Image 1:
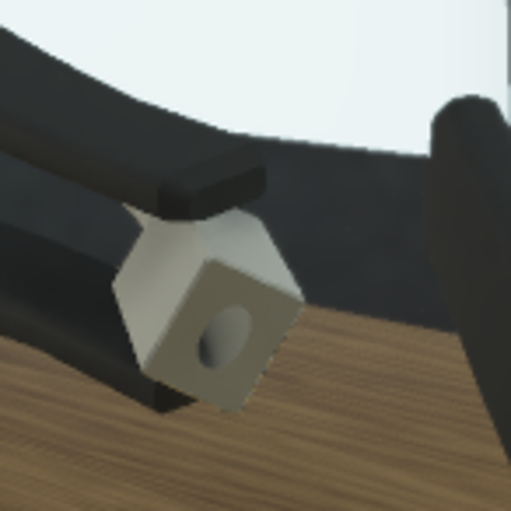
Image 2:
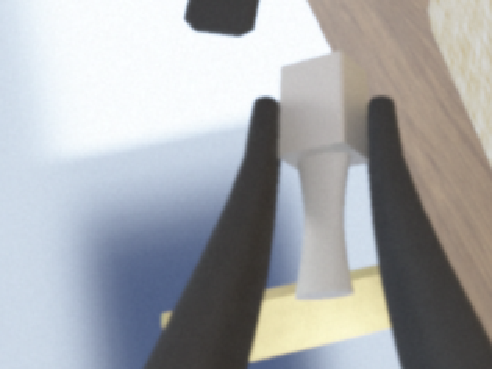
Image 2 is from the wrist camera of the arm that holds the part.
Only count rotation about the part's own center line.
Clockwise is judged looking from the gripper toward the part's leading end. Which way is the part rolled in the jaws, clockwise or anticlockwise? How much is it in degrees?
anticlockwise, 29°
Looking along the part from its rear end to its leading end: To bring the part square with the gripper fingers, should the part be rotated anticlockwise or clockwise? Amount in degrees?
clockwise, 29°
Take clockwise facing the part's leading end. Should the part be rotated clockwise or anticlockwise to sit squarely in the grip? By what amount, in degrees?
anticlockwise, 29°
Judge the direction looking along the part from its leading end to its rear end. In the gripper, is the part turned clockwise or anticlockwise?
clockwise
